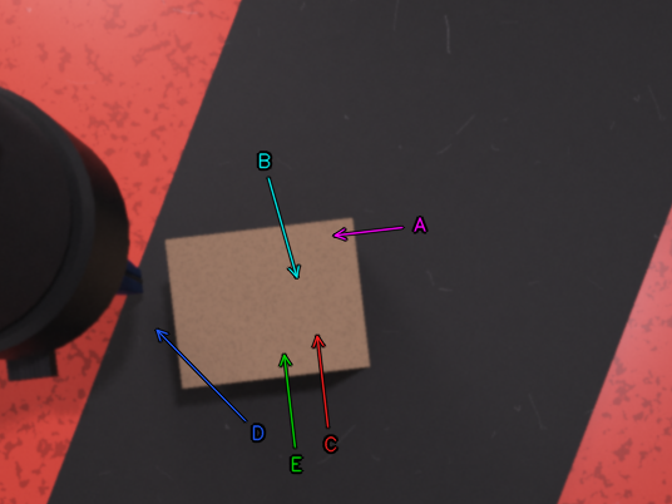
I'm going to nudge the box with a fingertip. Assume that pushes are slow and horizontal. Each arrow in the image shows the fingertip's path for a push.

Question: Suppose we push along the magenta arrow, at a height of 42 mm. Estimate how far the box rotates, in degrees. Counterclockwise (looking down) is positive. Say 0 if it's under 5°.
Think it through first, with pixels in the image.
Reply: The push goes from [402, 227] to [335, 235].
In the image, it goes mostly left.
The center of mass is at [278, 310].
The push's line passes above the center of mass.
Pushing left, above the center of mass, turns it counterclockwise.
Answer: 9
